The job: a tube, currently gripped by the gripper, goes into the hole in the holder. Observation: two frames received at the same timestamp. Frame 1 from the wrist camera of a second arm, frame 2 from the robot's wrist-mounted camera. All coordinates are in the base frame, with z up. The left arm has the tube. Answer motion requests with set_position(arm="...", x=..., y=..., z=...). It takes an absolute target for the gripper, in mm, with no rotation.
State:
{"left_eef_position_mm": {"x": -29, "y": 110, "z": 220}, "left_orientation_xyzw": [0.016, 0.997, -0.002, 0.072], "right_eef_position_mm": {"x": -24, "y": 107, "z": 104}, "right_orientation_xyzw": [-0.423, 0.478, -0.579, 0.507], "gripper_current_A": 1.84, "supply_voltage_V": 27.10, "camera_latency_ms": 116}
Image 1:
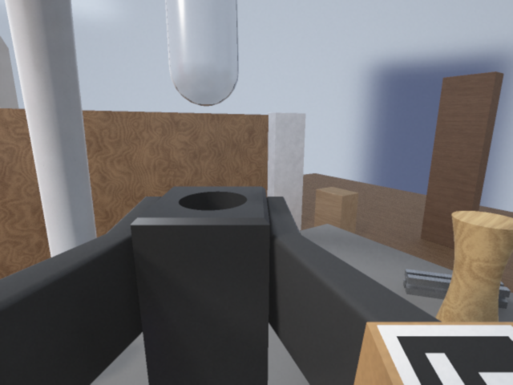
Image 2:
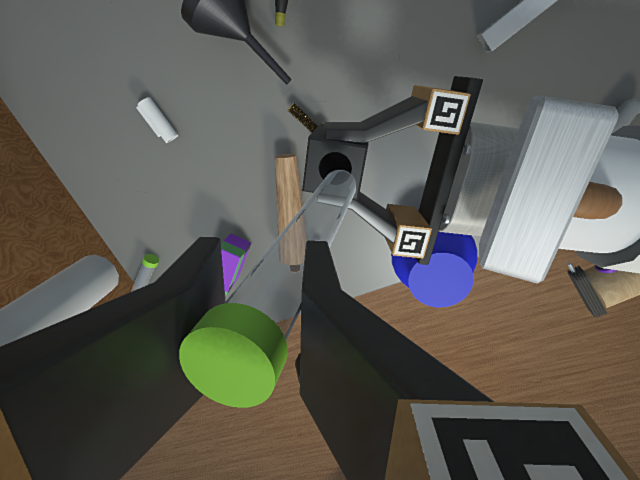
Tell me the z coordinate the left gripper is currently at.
220

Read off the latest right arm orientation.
[-0.423, 0.478, -0.579, 0.507]

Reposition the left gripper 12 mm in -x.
set_position(arm="left", x=-41, y=110, z=220)
